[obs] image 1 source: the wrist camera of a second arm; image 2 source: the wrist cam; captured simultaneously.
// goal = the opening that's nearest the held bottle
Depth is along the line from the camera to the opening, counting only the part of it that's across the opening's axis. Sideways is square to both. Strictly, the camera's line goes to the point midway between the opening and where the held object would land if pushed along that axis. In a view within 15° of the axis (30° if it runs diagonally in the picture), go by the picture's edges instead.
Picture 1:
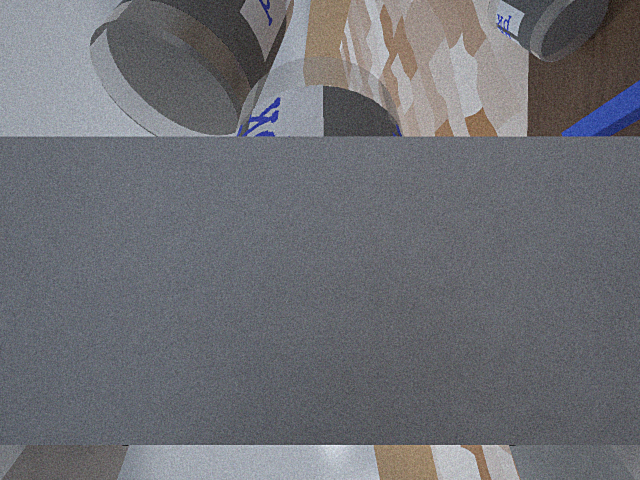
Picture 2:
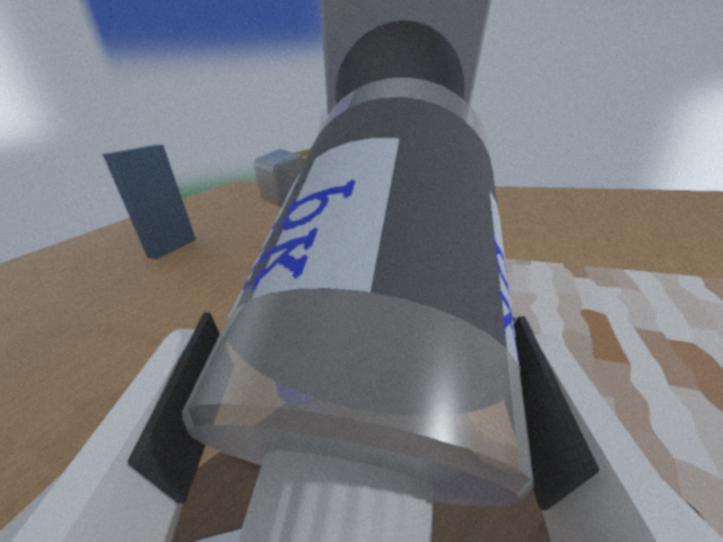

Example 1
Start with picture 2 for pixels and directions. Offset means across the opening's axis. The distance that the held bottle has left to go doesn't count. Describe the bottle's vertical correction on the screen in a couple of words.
Move it up
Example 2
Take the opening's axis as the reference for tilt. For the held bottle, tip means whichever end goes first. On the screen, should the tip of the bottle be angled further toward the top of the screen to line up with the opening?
No
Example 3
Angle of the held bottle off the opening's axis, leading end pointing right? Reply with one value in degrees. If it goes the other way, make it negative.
+9
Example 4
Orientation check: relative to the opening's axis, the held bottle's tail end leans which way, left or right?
Left
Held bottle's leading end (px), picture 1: (171, 104)
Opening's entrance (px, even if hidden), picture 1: (91, 239)
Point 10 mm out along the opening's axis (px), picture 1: (105, 213)
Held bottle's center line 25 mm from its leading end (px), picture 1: (194, 67)
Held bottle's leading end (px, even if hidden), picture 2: (399, 166)
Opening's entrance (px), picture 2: (398, 101)
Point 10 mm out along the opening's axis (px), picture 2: (399, 107)
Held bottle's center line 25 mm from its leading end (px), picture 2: (392, 212)
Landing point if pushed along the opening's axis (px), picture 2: (390, 114)
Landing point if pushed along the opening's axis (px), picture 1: (103, 232)
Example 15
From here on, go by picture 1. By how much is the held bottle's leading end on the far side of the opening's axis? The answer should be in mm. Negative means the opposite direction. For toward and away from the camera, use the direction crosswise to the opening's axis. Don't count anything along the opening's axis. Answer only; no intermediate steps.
-7
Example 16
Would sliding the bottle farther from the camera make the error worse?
No
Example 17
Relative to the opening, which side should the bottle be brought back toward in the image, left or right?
Left
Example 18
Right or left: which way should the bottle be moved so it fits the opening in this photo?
left
